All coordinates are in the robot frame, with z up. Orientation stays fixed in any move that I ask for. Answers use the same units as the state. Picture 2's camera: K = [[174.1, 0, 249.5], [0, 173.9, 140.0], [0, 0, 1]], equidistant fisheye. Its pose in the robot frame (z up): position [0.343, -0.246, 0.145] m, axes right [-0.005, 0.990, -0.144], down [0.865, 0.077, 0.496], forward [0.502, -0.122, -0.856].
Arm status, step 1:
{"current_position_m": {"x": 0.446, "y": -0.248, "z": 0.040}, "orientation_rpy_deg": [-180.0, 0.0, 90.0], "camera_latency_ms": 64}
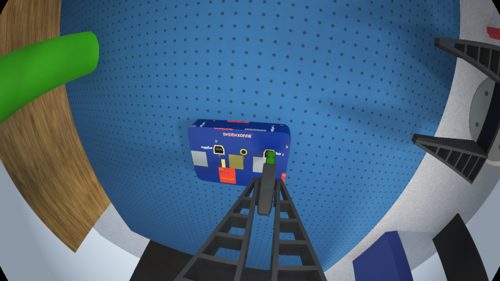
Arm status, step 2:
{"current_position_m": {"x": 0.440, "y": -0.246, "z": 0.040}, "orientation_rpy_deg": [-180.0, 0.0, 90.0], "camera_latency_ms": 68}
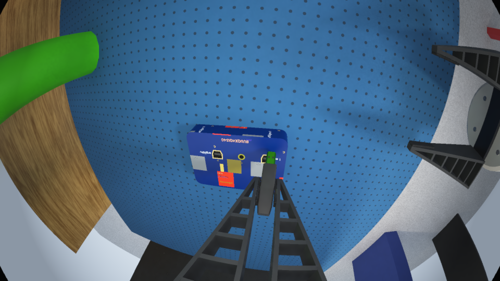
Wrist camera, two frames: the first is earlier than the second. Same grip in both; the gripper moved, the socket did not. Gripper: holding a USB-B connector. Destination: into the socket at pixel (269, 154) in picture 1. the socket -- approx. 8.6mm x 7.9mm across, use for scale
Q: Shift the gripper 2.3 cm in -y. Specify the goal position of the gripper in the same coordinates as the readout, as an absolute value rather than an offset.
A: {"x": 0.440, "y": -0.269, "z": 0.040}
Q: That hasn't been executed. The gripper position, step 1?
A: {"x": 0.446, "y": -0.248, "z": 0.040}
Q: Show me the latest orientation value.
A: [-180.0, 0.0, 90.0]
